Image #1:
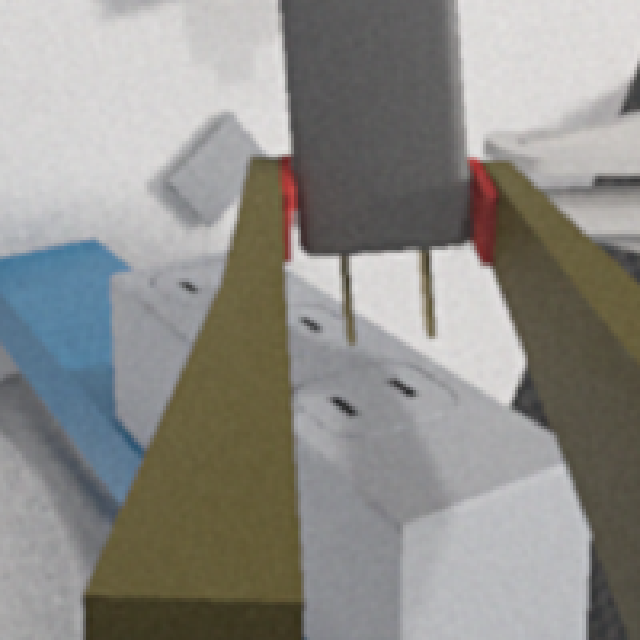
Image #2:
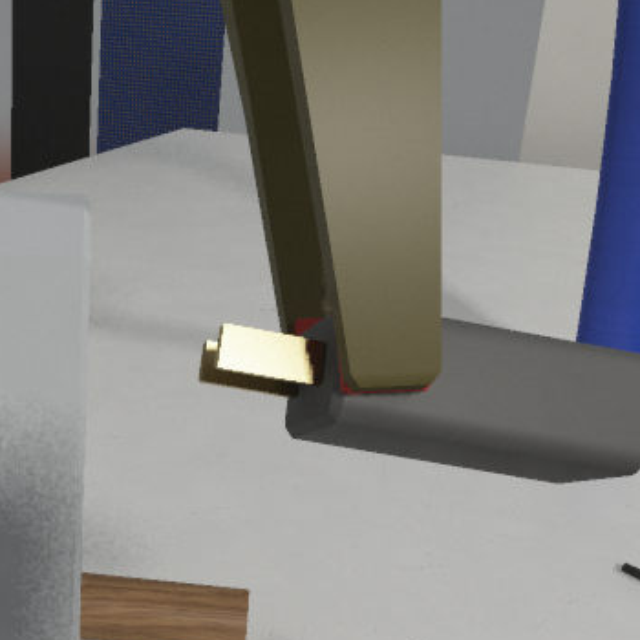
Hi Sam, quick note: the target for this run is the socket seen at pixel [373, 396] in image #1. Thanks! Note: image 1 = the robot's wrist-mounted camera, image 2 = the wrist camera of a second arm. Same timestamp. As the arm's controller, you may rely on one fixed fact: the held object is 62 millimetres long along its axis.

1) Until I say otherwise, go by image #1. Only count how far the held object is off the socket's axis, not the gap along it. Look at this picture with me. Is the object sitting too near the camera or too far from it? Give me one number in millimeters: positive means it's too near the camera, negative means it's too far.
+13.4 mm
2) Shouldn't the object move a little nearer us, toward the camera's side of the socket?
No
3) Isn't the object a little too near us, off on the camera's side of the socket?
Yes
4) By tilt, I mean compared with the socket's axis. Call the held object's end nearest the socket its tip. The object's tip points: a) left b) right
b
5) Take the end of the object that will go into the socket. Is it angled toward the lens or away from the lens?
Toward the lens
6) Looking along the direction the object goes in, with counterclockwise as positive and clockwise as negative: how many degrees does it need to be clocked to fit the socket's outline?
30°
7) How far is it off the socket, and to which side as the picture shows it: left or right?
2.7 mm to the right
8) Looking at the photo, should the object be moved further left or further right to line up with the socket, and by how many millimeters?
Further left, 2.7 mm
